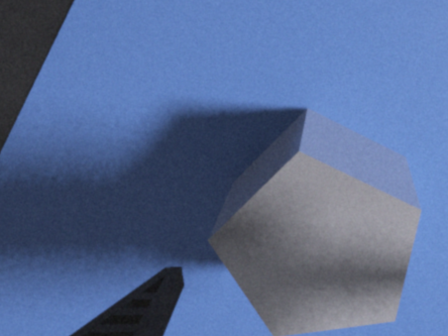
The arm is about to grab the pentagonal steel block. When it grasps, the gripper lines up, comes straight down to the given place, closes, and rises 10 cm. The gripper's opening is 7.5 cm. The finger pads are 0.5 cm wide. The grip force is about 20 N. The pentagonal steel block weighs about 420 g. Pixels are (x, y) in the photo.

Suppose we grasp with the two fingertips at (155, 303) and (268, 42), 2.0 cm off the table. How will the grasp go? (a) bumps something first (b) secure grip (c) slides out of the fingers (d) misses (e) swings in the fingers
d
